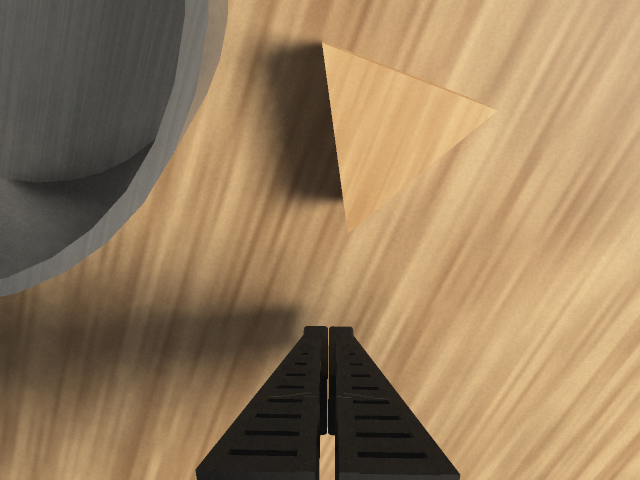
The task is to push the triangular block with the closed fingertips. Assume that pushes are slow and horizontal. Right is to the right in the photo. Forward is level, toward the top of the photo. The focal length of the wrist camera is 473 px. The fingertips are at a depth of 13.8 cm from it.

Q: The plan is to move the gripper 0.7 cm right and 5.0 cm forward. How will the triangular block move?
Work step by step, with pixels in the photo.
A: The push goes from [328, 354] to [358, 191].
In the photo, it goes mostly up.
The center of mass is at [383, 124].
The push's line passes left of the center of mass.
Pushing up, left of the center of mass, turns it clockwise.
Answer: It slides, and turns clockwise by about 5° (seen from above).
